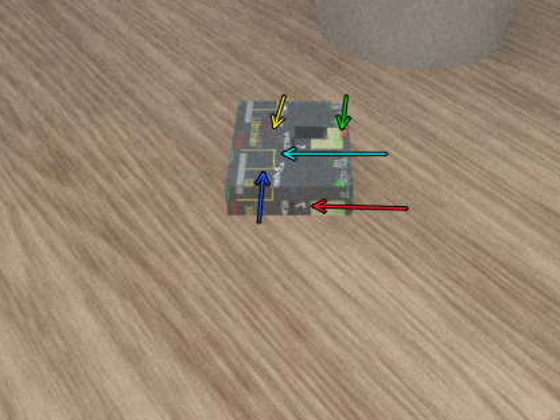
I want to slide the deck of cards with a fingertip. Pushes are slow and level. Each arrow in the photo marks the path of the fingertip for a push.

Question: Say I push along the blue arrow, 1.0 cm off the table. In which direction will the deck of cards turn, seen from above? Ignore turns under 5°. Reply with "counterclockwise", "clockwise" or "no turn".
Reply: clockwise
